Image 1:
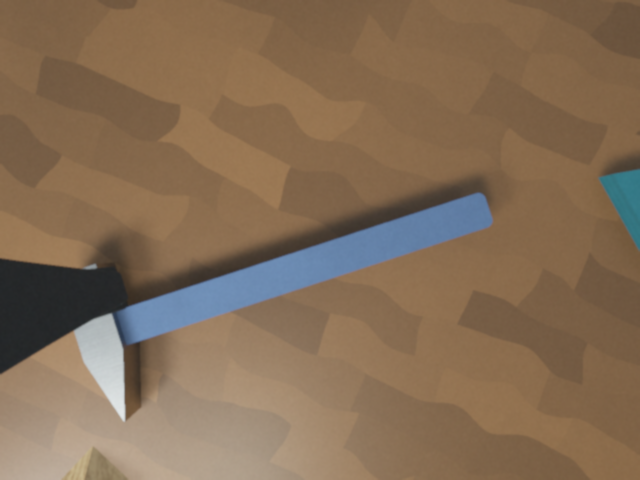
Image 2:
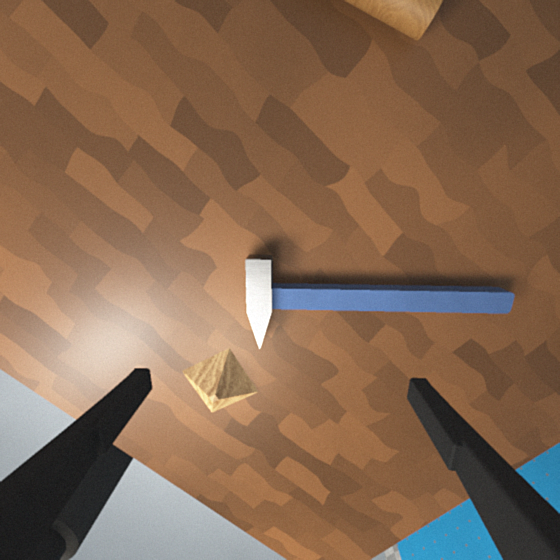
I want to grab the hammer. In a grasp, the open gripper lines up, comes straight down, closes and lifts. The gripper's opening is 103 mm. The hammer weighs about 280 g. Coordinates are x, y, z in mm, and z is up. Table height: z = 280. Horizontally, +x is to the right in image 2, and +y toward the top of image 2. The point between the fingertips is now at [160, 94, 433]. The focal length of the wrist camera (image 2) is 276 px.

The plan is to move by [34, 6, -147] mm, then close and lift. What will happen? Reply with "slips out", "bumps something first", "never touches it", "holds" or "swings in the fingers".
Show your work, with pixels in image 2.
Open fingertips: [265, 272] and [380, 274]
Their height above the table: 5 mm
Way in: a finger hits the hammer at [263, 272].
Answer: bumps something first
